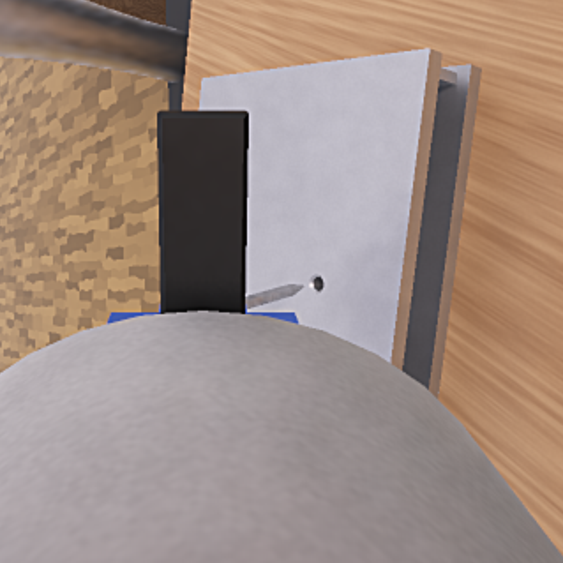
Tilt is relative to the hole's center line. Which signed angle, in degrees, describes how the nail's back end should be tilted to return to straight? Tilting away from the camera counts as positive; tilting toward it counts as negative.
-4°
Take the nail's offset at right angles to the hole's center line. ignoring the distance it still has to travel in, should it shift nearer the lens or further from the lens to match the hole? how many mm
further from the lens, 1.2 mm
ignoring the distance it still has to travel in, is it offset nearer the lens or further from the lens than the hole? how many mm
nearer the lens, 1.2 mm
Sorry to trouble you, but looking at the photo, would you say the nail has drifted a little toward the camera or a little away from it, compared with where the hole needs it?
toward
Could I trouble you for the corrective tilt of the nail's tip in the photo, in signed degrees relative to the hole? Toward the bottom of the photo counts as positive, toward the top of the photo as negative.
+9°
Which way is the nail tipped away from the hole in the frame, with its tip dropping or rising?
rising
